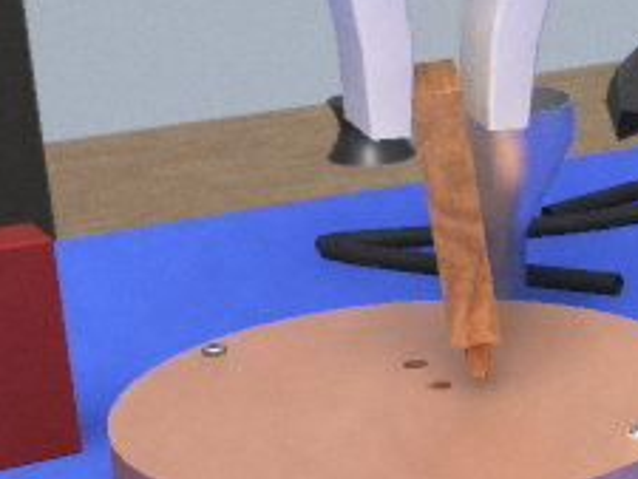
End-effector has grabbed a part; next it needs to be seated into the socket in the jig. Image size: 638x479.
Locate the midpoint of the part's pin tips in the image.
x=478, y=359

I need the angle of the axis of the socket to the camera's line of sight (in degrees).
70°

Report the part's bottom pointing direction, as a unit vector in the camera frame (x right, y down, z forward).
[0.12, 0.92, 0.38]

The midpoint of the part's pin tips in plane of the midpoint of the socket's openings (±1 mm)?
No

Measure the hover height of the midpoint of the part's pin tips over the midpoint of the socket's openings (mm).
4.2 mm

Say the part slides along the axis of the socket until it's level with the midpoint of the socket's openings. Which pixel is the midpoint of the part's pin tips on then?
x=479, y=377

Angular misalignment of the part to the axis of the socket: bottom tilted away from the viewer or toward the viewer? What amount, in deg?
Away, 1°

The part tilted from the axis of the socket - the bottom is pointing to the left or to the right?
Right

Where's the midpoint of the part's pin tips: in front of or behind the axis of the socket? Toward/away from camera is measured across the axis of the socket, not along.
In front

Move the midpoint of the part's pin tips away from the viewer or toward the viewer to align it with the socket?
Away

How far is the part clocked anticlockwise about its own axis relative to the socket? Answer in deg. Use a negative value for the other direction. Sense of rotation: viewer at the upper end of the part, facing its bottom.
-18

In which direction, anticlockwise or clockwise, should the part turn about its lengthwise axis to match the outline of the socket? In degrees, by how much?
Anticlockwise, 18°

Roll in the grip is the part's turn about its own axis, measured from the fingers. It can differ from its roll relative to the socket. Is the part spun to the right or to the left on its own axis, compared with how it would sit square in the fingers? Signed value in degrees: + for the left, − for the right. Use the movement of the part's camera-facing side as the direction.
18
